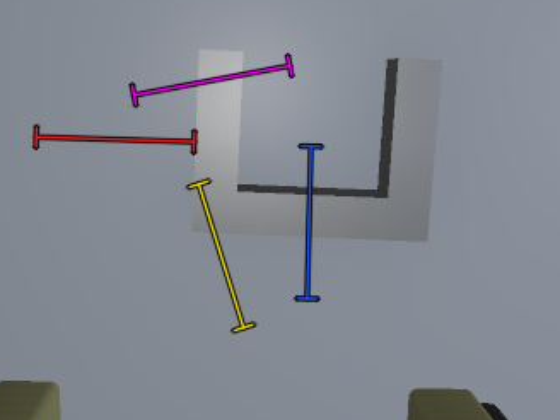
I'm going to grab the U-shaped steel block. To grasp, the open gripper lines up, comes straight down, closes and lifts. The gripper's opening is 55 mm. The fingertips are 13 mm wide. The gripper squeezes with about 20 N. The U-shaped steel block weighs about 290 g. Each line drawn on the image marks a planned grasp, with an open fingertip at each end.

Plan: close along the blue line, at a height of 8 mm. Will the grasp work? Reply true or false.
true
